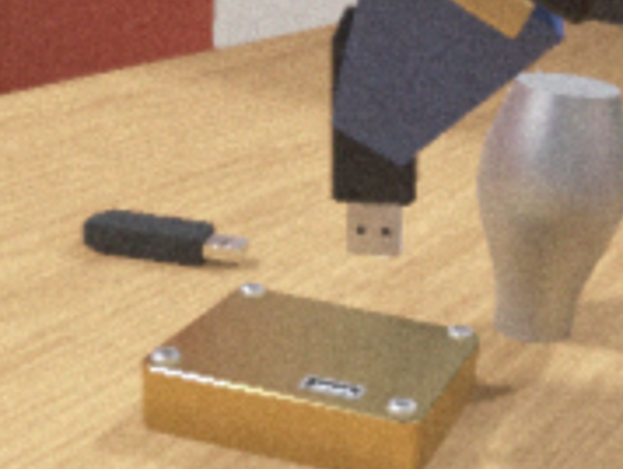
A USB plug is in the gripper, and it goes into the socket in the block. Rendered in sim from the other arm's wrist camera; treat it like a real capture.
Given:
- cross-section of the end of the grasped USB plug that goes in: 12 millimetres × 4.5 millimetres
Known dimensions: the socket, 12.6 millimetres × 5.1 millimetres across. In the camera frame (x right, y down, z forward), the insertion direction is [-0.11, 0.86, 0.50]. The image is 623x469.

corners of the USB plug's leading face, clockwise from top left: x=347, y=250, x=401, y=252, x=400, y=258, x=345, y=255
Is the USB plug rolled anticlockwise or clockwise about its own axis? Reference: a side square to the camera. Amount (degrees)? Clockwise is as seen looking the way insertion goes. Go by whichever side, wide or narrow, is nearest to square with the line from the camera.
Hard to tell from this view: somewhere between 9° clockwise and 21° anticlockwise. A closer look or another angle would help.
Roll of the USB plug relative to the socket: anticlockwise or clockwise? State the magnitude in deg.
Can't tell exactly from this view: somewhere between 4° anticlockwise and 35° anticlockwise. I'd look again from closer, or from another side.
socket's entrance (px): x=332, y=387
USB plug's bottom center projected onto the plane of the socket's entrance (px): x=362, y=393
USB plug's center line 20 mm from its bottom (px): x=375, y=161
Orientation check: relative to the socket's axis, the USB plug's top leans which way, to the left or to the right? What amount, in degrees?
left, 4°
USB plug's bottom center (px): x=373, y=254
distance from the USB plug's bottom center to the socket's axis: 7.5 mm
